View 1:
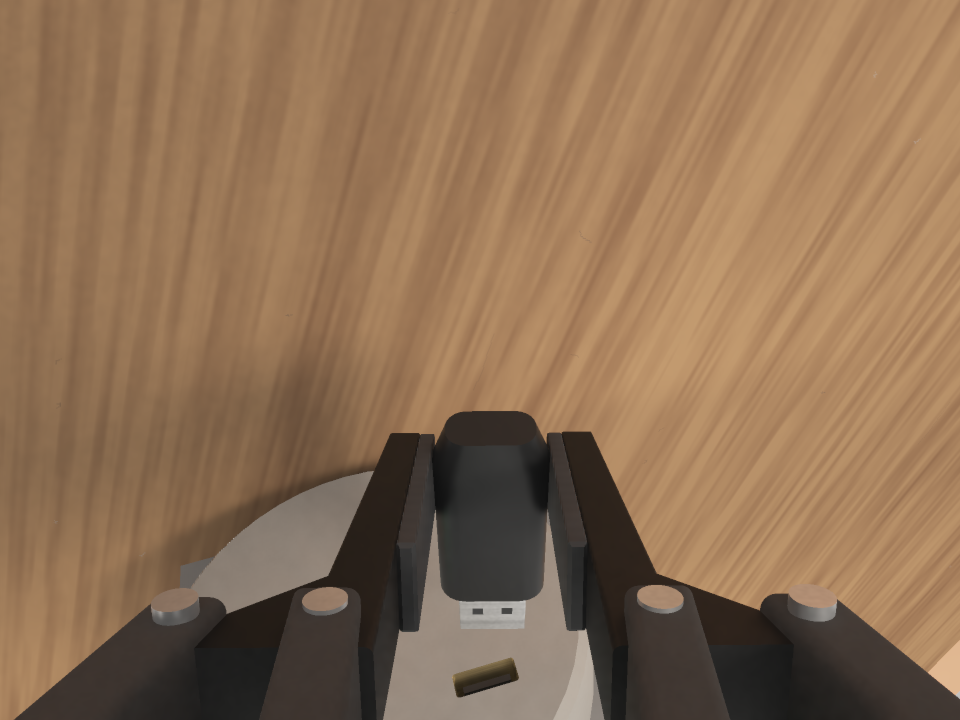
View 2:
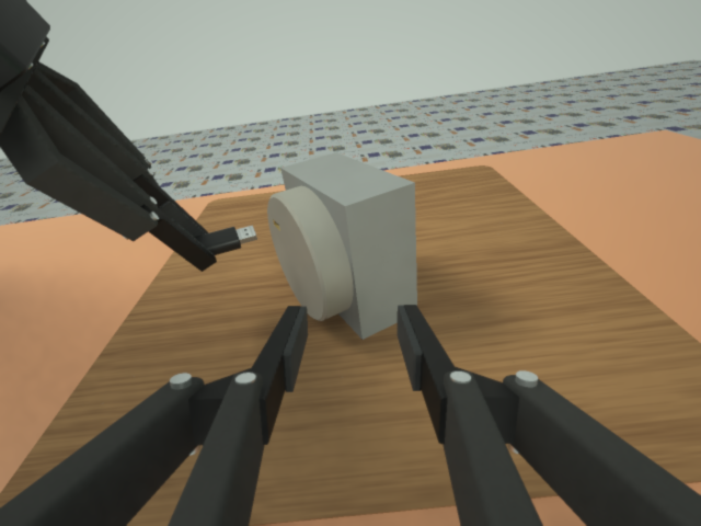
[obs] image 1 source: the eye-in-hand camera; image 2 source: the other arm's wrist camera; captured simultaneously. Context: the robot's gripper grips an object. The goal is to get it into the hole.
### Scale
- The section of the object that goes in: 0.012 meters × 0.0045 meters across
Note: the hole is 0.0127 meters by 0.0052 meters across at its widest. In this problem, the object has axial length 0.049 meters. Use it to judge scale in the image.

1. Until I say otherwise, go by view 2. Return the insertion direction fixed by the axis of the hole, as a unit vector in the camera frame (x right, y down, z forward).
[0.86, -0.36, 0.36]

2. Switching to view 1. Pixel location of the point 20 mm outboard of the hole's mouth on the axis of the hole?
x=470, y=619

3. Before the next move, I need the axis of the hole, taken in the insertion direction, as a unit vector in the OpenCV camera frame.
[0.14, 0.76, 0.64]

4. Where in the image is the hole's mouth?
x=485, y=677

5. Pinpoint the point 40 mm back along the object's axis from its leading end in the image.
x=491, y=469

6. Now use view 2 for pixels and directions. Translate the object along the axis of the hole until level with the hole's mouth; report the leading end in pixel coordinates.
x=275, y=225

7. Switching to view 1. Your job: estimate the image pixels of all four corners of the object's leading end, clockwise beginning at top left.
x=460, y=609, x=524, y=608, x=524, y=629, x=460, y=629

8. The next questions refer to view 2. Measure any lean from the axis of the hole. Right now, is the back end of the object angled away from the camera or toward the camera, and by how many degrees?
Away from the camera, 6.7 degrees

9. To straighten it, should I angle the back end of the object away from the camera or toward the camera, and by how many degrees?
Toward the camera, 6.7 degrees

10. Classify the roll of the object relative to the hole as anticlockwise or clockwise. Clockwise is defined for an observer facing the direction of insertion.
Clockwise

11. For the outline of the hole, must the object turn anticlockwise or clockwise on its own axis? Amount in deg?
Anticlockwise, 13.5°

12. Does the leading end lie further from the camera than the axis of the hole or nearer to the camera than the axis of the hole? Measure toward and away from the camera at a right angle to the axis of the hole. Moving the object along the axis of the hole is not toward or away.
Further

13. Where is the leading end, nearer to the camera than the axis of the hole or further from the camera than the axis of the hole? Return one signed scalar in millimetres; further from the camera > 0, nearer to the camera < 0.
4.5

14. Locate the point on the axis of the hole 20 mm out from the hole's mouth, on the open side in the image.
x=249, y=234

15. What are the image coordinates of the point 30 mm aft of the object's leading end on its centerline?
x=212, y=244

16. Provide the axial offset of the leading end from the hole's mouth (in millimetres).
15.3 mm

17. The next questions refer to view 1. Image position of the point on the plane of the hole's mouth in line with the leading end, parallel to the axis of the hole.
x=502, y=662

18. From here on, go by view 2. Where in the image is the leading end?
x=255, y=232

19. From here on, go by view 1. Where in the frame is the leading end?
x=492, y=619

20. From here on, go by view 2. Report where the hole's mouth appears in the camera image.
x=276, y=225

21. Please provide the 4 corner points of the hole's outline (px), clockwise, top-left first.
x=272, y=218, x=278, y=224, x=280, y=231, x=274, y=225

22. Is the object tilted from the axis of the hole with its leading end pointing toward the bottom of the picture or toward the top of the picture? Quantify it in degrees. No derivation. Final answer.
Down, 3.1°

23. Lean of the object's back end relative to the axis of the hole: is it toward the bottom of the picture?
No
